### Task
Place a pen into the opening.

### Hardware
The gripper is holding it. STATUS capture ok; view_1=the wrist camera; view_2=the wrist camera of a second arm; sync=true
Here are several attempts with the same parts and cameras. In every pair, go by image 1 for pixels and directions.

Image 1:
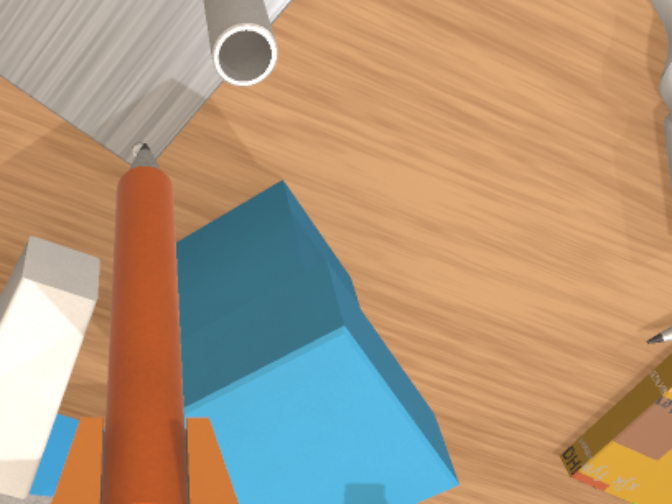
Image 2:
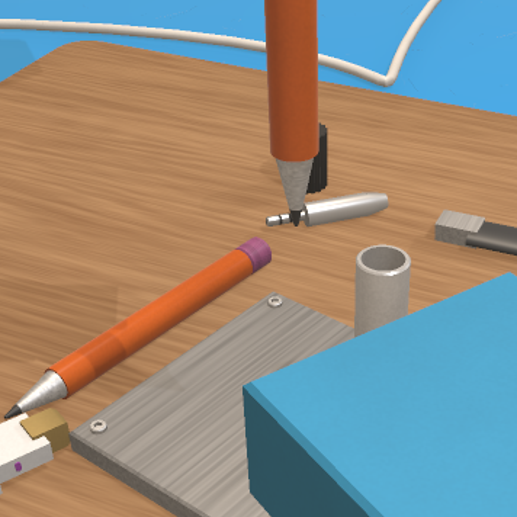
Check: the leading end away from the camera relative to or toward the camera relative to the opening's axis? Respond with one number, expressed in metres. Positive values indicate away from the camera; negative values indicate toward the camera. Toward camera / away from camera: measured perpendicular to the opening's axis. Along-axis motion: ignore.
0.0087
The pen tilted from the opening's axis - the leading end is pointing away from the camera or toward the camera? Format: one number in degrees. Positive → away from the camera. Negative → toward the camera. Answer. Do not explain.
0
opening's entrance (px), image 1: (245, 56)
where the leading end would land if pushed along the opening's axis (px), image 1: (144, 110)

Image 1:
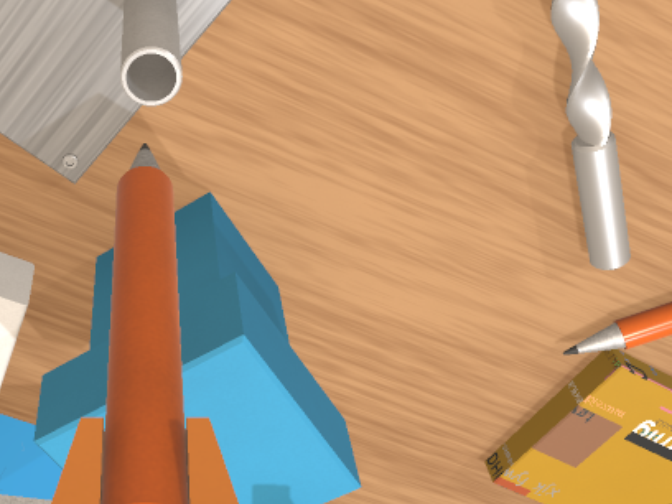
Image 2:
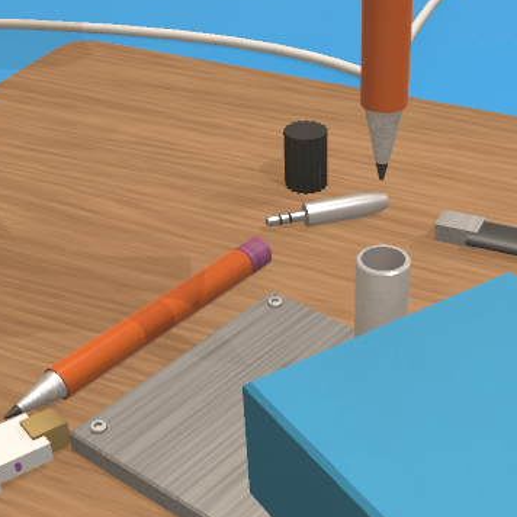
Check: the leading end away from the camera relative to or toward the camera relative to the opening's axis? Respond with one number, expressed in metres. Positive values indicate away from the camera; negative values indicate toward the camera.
0.0038
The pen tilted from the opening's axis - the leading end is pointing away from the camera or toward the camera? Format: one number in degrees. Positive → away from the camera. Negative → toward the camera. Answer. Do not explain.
0
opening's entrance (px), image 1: (151, 77)
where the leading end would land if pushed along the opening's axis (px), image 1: (144, 95)
